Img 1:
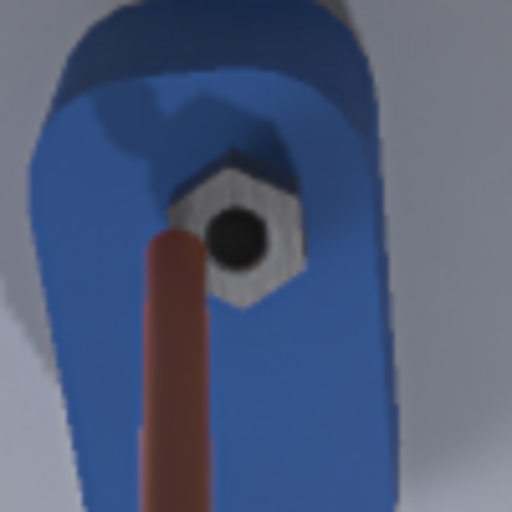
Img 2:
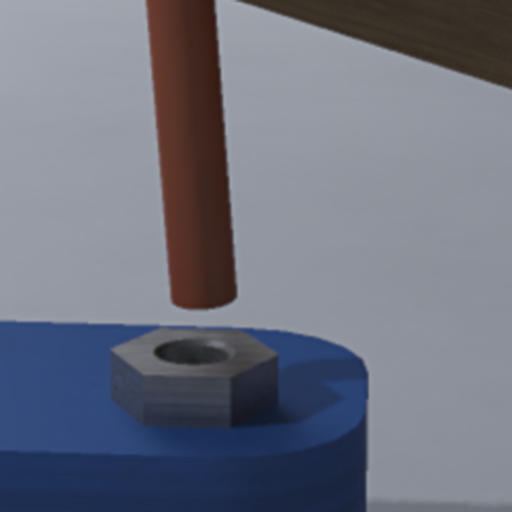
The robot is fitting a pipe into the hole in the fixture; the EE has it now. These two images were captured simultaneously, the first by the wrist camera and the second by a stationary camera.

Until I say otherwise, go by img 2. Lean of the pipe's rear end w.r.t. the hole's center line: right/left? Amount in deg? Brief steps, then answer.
Tip at (204, 297)
20 mm back along its center line: (187, 84)
If it were straight, that would be at (204, 78)
The difference has a component of 17.0 px left
At about 11.41 px/mm, that's 17.0 / 11.41 = 1.5 mm
Its rear end leans asin(1.5 / 20) = 4° that way, so its tip points right
Answer: Left, 4 degrees
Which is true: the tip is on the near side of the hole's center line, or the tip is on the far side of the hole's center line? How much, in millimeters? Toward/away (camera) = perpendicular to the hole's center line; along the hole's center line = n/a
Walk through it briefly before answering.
Img 2: tip at (204, 297), hole at (194, 351)
Img 1: tip at (176, 256), hole at (236, 239)
Let g be the gap along the axis, d the offset away from img 2's camera, and s the offset to the right in img 2
s ≈ 0.9 mm
In img 2 it looks 4.8 mm out along the axis: 0.95 g + 0.32 d = 4.8
In img 1 it looks -5.5 mm across the axis (right is positive): -0.93 d - 0.37 s = -5.5
Solving: g = 3.2 mm, d = 5.6 mm
Answer: Far side, 5.6 mm
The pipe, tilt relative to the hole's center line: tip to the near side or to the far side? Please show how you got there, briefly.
If it were straight, the pipe would be seen about 73° from end-on
It's seen about 68° from end-on
Its rear end leans 73 - 68 = 5° to the near side, so its tip points to the far side
Answer: Far side
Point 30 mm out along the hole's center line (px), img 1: (209, 393)
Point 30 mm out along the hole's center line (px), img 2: (194, 14)
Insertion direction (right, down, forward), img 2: [0.00, 0.98, 0.19]
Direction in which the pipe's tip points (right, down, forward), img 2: [0.07, 0.96, 0.27]
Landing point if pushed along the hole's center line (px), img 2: (204, 332)
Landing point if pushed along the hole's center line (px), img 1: (179, 241)
